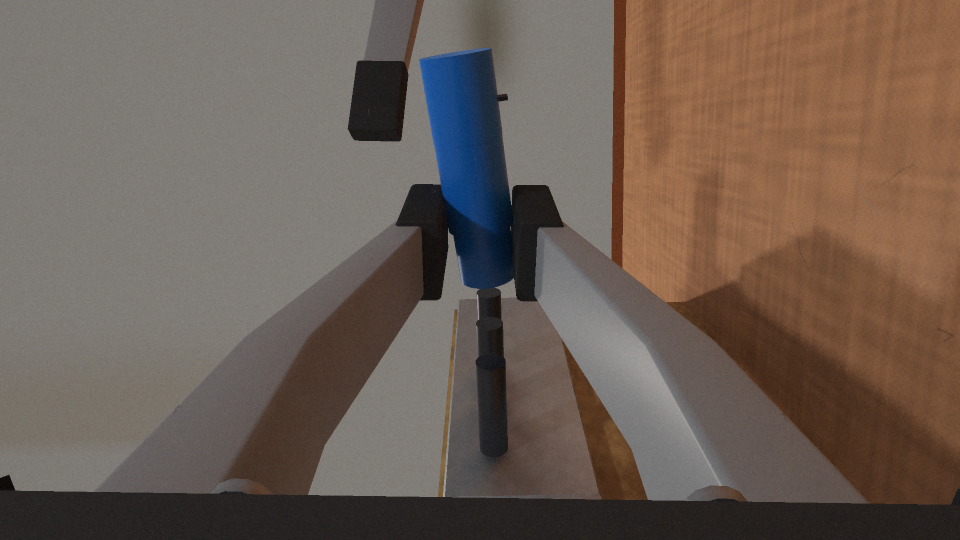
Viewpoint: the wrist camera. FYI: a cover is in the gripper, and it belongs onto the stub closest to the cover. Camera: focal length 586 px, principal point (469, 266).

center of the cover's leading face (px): (488, 277)
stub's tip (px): (489, 323)
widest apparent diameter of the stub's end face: 27 px
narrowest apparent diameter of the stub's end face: 13 px
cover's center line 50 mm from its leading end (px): (460, 87)
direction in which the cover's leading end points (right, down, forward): [0.15, 0.91, 0.38]
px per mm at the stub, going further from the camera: 1.7
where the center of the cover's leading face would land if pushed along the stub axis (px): (490, 321)
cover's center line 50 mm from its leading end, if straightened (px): (481, 85)
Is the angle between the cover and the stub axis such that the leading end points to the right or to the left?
right
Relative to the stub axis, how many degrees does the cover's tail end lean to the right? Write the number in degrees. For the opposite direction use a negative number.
-6
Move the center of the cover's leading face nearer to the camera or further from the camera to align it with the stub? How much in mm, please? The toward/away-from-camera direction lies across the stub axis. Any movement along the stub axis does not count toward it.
nearer, 1 mm
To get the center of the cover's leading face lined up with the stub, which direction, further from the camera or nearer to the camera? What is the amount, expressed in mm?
nearer, 1 mm
